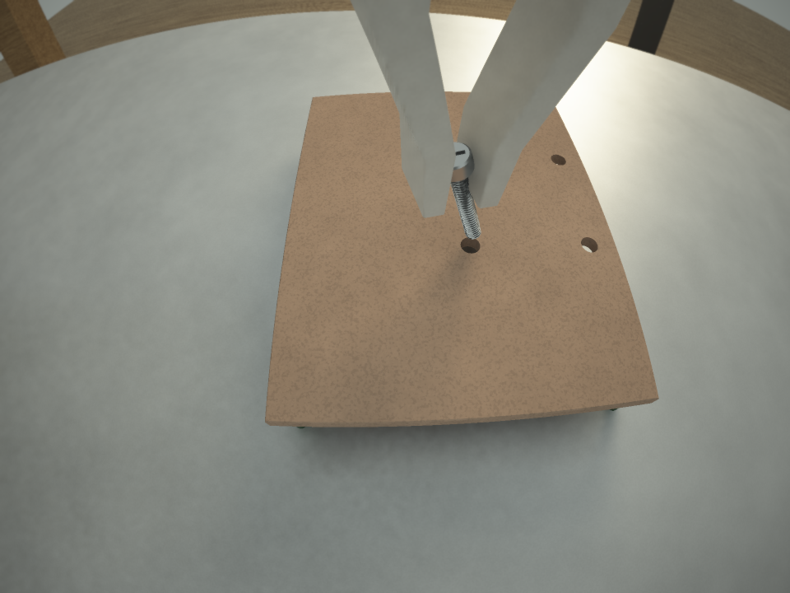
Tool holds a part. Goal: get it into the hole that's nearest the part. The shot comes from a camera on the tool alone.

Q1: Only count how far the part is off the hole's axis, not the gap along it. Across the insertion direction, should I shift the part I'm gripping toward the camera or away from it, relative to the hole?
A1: I should shift it toward the camera.

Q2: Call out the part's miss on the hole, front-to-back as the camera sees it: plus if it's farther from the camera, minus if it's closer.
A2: +3.1 mm

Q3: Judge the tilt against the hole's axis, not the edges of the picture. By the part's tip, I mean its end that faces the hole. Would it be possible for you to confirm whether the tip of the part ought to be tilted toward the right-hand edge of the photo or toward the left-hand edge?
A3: It ought to be tilted toward the left-hand edge.

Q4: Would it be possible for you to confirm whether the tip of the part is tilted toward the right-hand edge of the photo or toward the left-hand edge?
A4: It is tilted toward the right-hand edge.

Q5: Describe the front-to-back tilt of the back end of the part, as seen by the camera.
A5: Leaning toward the camera

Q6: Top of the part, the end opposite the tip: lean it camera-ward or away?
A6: Away
